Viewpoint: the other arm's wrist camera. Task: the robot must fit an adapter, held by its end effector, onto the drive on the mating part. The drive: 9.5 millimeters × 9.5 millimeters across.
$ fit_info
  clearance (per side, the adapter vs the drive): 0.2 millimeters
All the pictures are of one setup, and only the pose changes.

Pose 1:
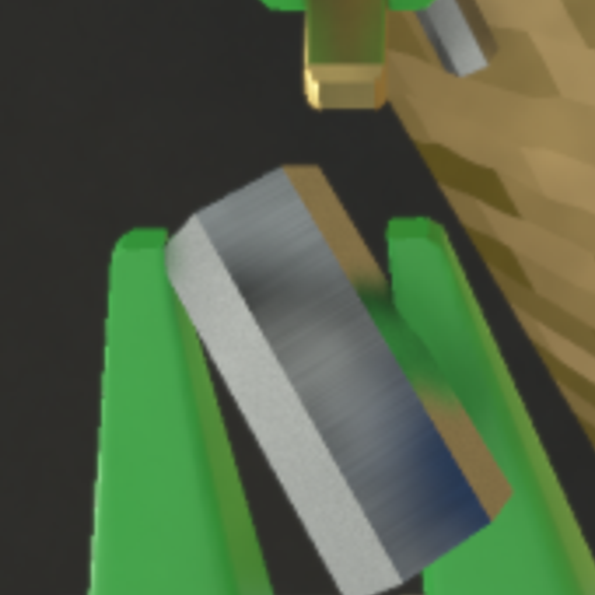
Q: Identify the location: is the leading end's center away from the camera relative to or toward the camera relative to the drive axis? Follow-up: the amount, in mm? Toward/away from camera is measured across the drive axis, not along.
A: toward, 2.5 mm
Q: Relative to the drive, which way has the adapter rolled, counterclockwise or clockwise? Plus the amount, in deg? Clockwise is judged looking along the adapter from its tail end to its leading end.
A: clockwise, 4 deg
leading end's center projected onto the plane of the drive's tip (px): (245, 81)

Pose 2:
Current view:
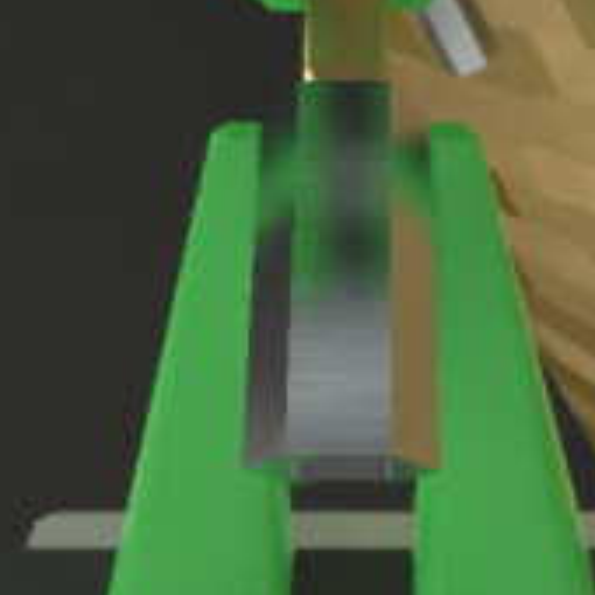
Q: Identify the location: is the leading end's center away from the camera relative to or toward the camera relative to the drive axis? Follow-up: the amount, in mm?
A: 0.0 mm
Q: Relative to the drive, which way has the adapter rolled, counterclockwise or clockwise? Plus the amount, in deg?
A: 0 deg
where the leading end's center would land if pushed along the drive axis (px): (346, 96)

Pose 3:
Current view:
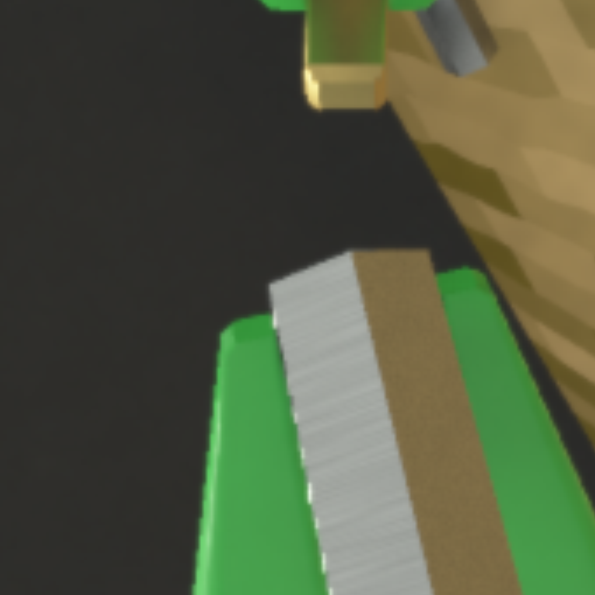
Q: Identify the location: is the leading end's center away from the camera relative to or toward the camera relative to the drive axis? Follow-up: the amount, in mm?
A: away, 1.6 mm
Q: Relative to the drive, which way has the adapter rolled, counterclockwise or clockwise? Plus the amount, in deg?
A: counterclockwise, 28 deg
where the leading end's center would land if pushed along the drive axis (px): (350, 102)

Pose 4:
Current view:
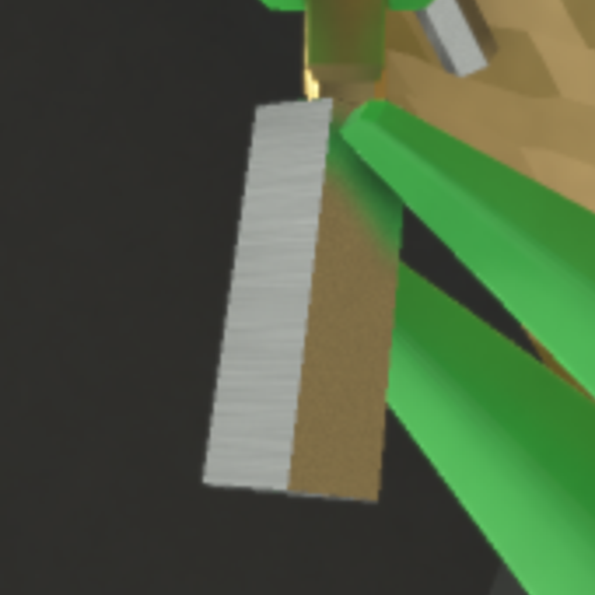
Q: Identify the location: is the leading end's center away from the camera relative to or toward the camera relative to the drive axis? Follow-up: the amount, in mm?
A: toward, 0.7 mm
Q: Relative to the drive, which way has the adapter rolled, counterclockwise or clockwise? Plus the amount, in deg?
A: counterclockwise, 29 deg
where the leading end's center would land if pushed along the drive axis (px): (335, 93)

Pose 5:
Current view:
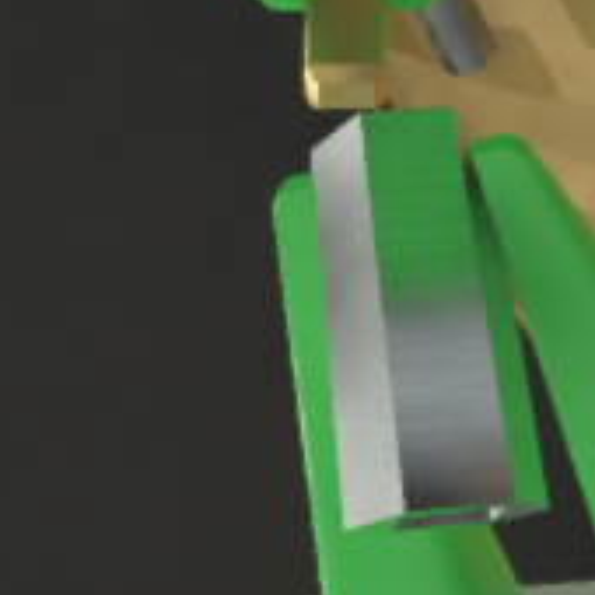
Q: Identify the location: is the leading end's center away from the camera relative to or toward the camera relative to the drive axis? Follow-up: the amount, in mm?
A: toward, 2.7 mm
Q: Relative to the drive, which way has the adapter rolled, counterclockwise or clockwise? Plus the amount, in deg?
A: clockwise, 4 deg
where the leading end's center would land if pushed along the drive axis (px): (397, 85)

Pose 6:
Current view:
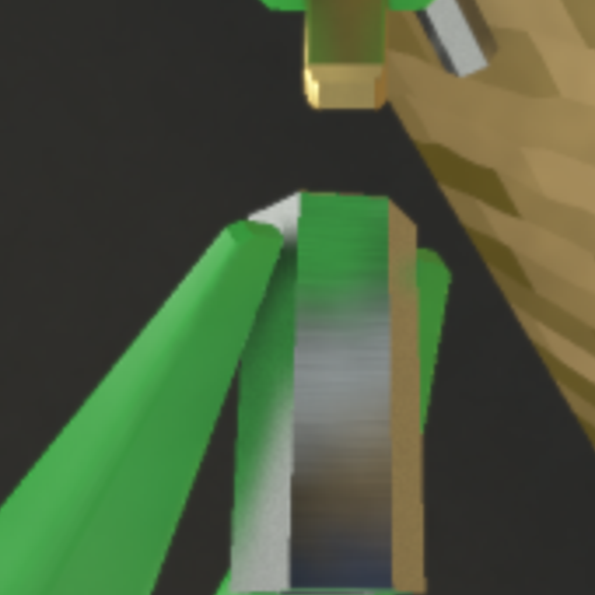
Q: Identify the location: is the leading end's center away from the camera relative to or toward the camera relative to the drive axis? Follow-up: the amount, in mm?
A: away, 6.2 mm
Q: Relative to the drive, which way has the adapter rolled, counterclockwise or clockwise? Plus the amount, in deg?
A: clockwise, 10 deg
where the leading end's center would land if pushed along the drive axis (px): (335, 120)

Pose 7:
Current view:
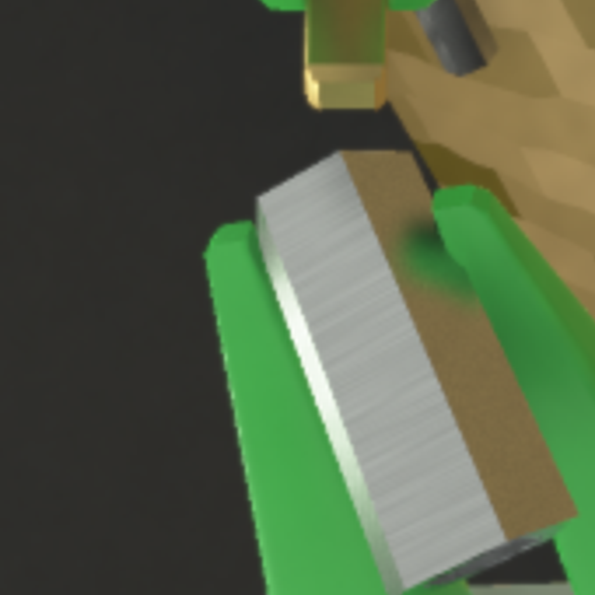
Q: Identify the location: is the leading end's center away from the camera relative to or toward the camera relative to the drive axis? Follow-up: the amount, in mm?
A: toward, 3.4 mm
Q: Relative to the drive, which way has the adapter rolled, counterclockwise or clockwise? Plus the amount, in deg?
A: counterclockwise, 23 deg
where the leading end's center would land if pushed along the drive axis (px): (333, 81)

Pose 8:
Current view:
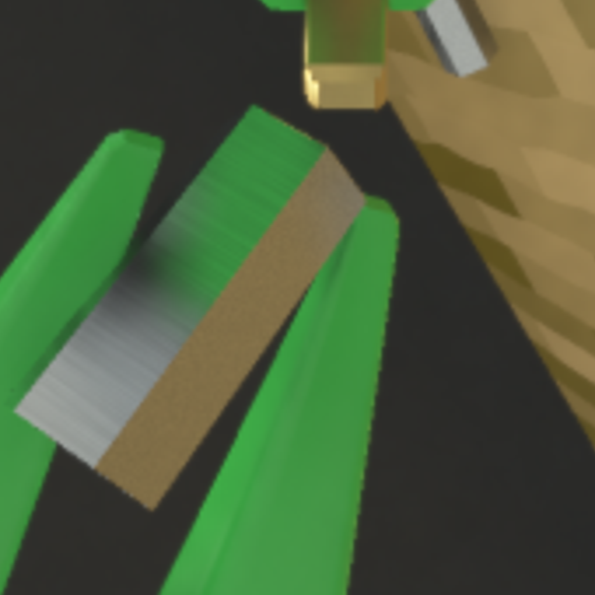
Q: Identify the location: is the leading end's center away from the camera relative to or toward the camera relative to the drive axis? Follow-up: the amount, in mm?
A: away, 3.0 mm
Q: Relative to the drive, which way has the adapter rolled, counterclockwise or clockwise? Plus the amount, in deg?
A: counterclockwise, 1 deg
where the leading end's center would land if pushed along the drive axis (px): (298, 107)
